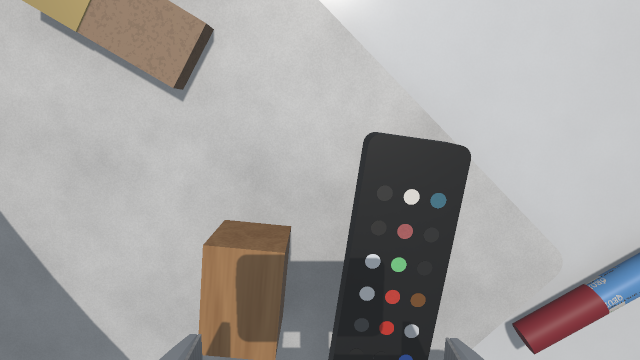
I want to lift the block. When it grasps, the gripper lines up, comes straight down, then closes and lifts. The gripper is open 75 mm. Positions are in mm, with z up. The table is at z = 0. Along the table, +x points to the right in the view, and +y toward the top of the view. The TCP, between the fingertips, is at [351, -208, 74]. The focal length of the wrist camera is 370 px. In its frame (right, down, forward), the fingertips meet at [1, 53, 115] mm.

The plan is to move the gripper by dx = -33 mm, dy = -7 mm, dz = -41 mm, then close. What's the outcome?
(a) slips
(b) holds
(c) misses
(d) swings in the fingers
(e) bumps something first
b

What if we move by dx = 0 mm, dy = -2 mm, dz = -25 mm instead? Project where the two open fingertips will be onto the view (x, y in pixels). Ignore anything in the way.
[222, 312] and [421, 315]

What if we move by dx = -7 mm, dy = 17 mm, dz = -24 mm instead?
[201, 263] and [407, 267]

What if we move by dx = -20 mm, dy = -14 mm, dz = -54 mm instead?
[196, 302] and [359, 304]

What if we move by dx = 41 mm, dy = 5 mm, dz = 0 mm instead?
[335, 332] and [577, 336]

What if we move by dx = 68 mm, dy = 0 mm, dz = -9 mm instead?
[415, 329] and [638, 333]
